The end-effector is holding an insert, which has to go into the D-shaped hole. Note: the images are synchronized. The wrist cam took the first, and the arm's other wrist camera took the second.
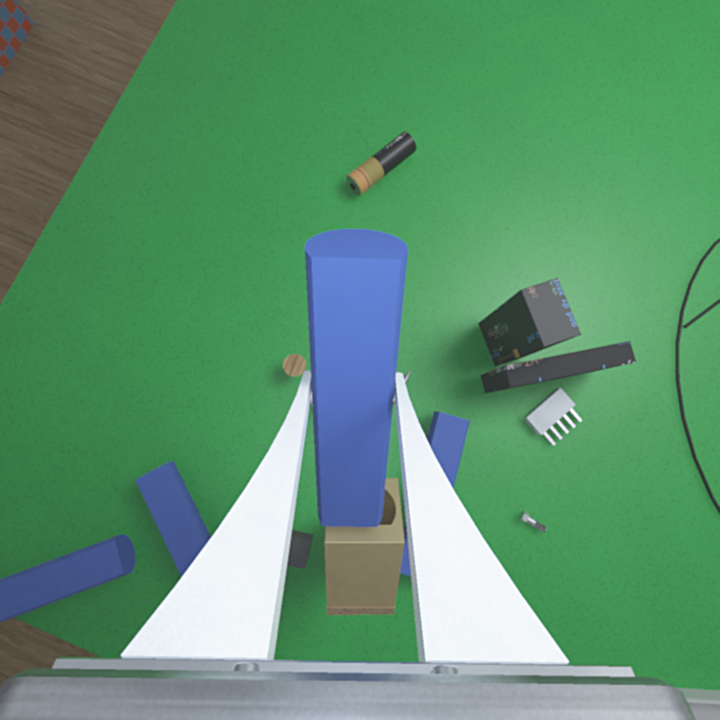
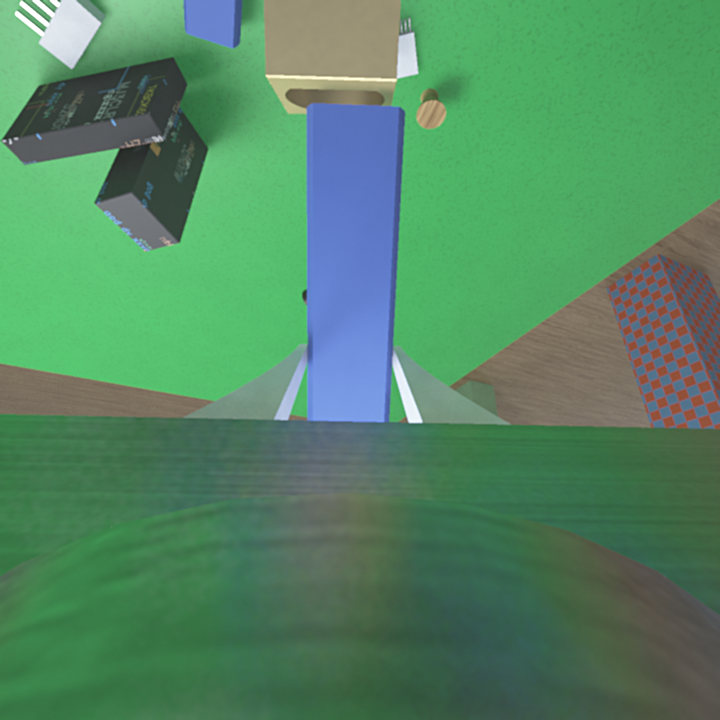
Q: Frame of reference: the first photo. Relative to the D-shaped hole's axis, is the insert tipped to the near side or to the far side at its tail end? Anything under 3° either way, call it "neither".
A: neither
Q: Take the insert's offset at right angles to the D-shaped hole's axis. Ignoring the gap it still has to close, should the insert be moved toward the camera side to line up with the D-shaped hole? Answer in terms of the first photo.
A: No
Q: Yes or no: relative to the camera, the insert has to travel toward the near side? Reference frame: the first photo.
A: No
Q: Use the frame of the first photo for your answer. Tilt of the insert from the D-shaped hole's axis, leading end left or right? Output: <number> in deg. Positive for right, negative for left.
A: 0
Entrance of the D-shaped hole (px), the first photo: (363, 507)
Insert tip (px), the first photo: (350, 509)
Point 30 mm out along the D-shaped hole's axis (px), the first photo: (366, 467)
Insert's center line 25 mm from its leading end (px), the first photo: (350, 475)
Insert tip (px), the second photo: (355, 113)
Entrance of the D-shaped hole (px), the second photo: (335, 99)
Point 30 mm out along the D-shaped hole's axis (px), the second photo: (334, 199)
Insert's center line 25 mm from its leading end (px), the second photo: (353, 198)
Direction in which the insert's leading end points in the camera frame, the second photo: [0.03, -0.96, -0.28]
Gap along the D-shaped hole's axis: 4.9 mm
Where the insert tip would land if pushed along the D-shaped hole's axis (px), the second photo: (356, 95)
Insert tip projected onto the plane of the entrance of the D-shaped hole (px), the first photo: (349, 516)
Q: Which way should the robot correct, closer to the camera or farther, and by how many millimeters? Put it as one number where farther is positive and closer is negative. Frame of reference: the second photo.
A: +4.8 mm
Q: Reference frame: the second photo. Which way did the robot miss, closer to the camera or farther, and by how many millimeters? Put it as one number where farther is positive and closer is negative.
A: -4.8 mm
